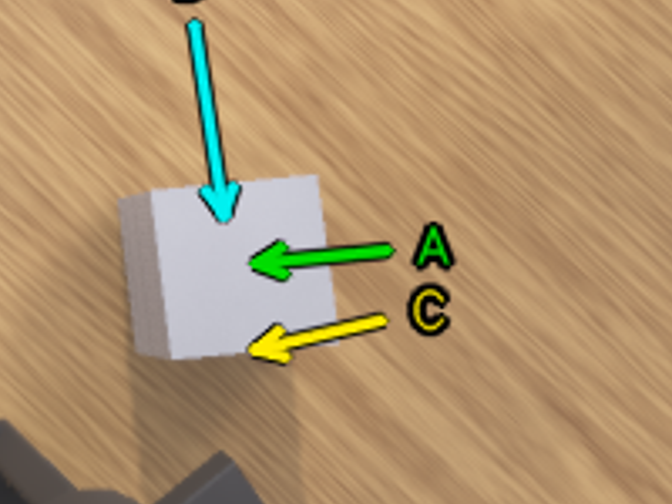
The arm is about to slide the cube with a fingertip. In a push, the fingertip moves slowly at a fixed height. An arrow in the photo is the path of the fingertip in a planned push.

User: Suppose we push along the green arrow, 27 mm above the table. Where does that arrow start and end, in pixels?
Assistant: From [387, 250] to [256, 263]

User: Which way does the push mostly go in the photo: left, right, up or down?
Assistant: left

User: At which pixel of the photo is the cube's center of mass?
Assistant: [222, 267]

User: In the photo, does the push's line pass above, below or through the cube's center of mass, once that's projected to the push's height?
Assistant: Through it

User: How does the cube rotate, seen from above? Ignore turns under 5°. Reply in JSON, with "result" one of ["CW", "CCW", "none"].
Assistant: {"result": "none"}
